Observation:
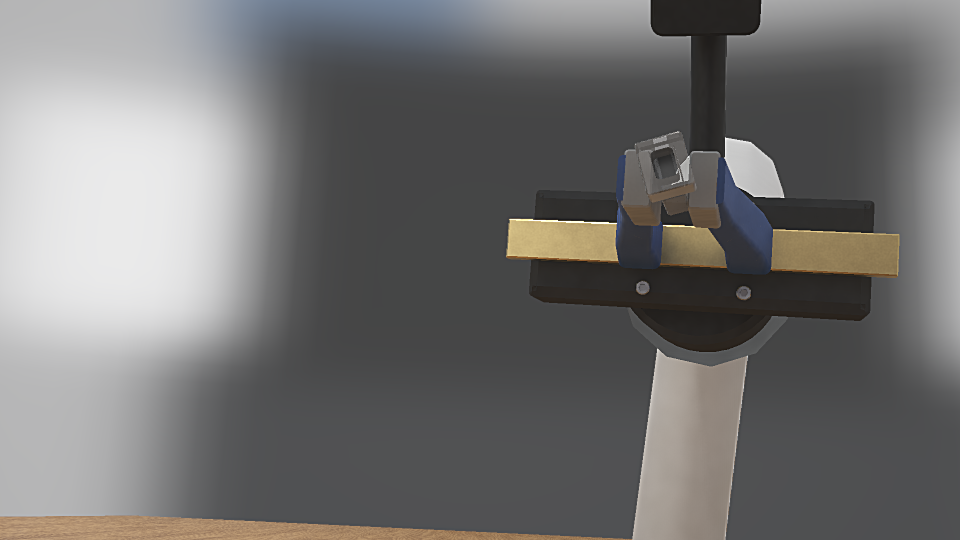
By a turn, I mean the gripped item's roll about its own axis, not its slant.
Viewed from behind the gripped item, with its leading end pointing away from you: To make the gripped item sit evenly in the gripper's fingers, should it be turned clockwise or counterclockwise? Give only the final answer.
Counterclockwise
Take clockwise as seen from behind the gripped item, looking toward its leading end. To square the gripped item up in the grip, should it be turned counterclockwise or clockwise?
Counterclockwise
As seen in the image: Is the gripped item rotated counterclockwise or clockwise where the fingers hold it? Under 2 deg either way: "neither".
Counterclockwise
